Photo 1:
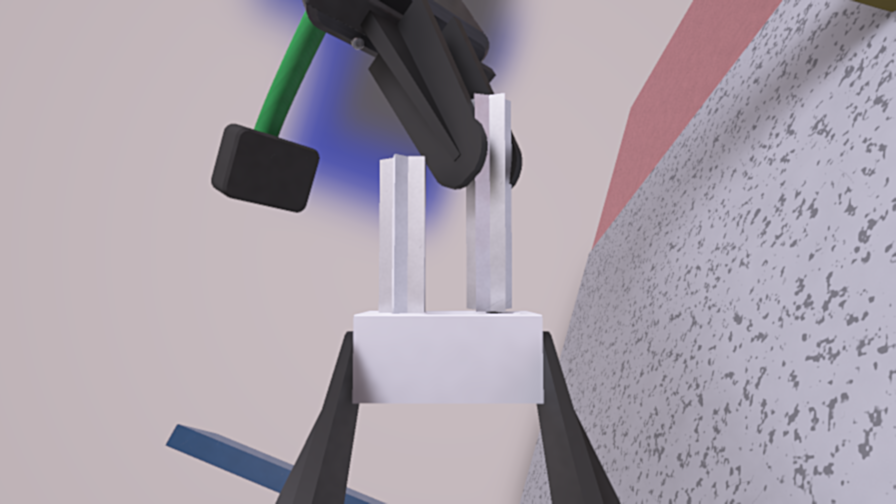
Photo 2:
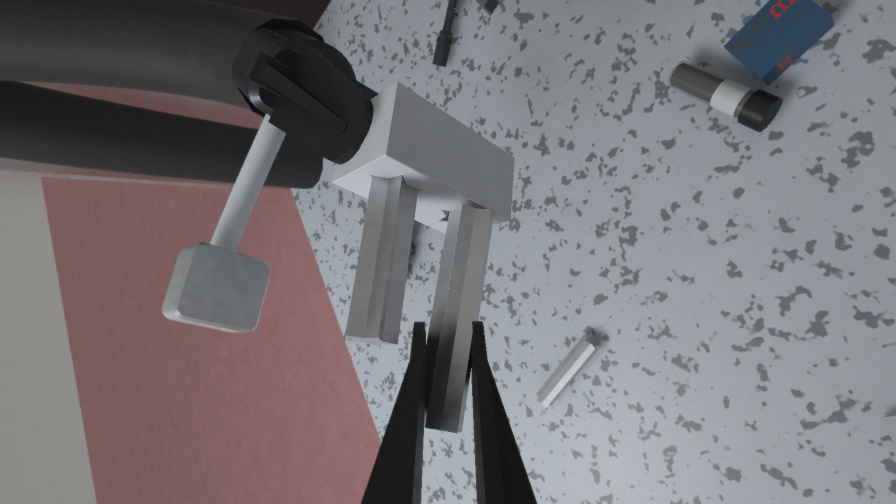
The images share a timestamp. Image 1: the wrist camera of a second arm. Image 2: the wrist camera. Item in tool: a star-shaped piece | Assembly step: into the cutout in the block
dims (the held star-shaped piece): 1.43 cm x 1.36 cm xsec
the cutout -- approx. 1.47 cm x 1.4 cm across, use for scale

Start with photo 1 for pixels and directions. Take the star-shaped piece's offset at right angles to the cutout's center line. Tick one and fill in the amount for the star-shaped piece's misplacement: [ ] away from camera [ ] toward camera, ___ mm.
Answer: Away from camera, 8 mm

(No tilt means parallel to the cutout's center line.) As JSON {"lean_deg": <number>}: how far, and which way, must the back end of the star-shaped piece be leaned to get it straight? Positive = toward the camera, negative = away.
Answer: {"lean_deg": -5}

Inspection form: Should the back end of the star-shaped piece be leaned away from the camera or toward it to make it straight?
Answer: The back end should be leaned 5° away from the camera.

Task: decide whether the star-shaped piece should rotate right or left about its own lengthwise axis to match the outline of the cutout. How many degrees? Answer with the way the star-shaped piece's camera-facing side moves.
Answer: 20 deg right

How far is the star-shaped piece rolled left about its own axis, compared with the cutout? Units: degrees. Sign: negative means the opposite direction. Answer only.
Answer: 20
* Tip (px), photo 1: [489, 309]
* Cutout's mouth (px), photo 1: [498, 312]
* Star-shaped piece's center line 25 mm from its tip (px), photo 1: [489, 228]
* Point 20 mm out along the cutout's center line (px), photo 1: [497, 245]
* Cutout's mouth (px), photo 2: [459, 218]
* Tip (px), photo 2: [473, 213]
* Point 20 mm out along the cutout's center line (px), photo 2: [454, 276]
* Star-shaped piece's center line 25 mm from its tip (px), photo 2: [460, 289]
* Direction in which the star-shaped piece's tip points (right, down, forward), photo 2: [0.16, -0.95, 0.28]
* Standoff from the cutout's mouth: 1 mm
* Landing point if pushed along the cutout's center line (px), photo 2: [473, 210]
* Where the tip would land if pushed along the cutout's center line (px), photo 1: [489, 311]
